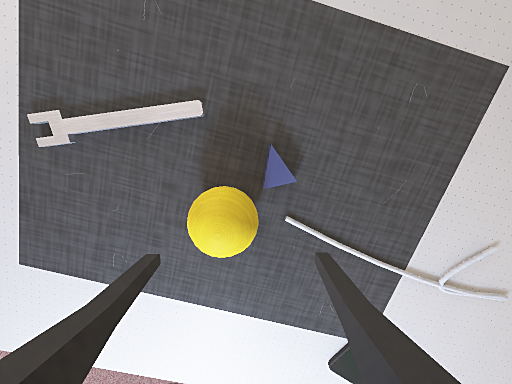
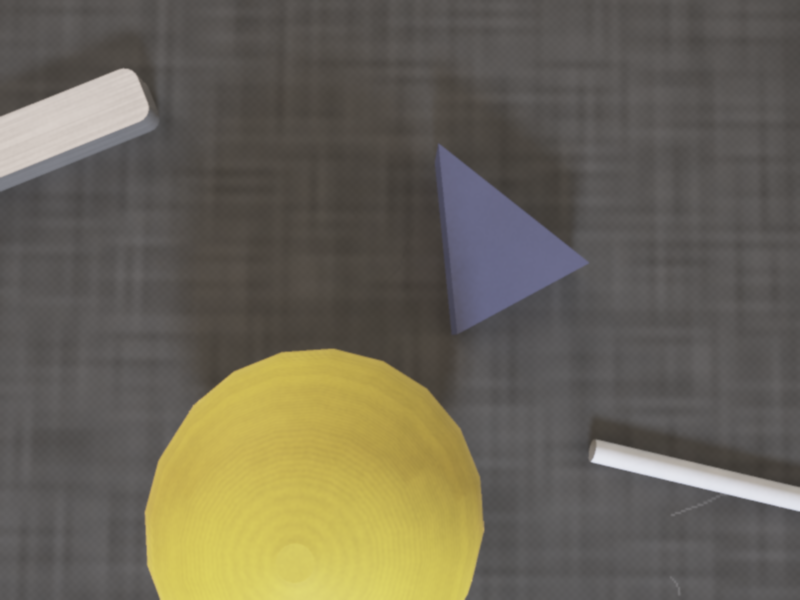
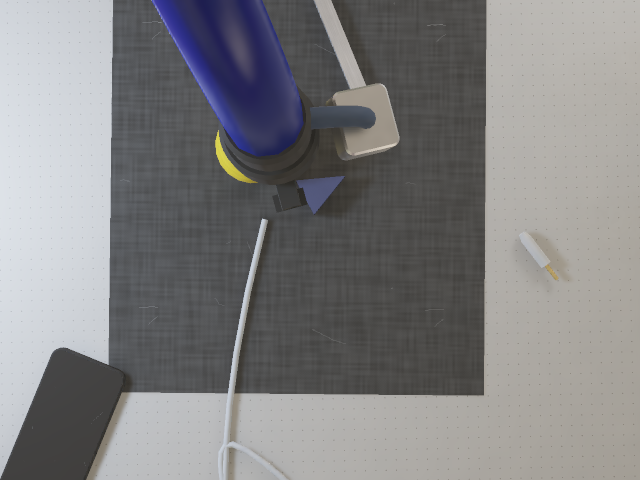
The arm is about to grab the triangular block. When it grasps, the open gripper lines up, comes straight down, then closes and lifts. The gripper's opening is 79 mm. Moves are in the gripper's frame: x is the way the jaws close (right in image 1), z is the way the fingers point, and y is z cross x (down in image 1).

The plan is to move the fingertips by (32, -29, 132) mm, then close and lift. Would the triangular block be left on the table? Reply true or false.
false
